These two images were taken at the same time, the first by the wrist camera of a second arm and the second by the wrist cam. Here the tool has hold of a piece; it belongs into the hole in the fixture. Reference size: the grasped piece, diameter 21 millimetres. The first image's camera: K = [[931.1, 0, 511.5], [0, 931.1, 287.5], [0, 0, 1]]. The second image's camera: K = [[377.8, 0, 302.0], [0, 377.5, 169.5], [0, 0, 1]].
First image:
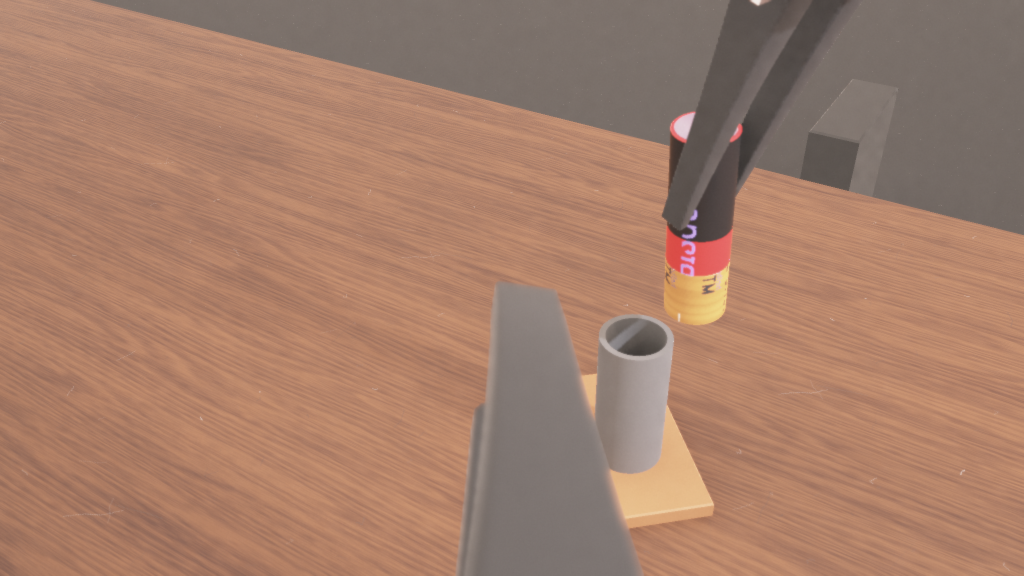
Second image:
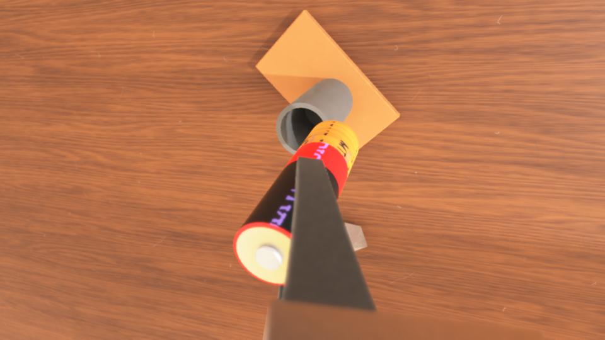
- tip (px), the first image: [694, 305]
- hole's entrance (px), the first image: [636, 336]
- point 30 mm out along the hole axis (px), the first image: [641, 268]
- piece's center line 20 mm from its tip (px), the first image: [697, 259]
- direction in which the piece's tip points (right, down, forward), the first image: [0.07, 0.78, 0.62]
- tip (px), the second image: [333, 143]
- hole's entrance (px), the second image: [302, 130]
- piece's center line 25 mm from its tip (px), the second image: [317, 172]
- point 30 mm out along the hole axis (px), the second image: [281, 154]
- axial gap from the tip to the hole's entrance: 20.3 mm
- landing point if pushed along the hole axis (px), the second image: [343, 128]
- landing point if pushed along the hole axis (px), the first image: [688, 351]
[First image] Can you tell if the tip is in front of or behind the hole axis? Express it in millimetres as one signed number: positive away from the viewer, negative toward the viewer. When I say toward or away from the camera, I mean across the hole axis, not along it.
-5.2
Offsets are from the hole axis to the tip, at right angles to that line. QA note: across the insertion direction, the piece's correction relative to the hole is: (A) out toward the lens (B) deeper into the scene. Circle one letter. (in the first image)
B
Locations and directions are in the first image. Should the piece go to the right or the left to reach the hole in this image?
The left
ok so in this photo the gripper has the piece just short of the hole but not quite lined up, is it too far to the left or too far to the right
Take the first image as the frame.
too far to the right
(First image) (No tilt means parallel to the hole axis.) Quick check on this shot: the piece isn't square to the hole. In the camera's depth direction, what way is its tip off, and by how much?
Away from the camera, 4°
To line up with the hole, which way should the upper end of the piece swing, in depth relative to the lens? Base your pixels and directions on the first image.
Away from the lens
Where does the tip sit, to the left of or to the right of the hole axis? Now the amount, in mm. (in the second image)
right, 19.7 mm
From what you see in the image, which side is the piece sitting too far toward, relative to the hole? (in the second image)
The right
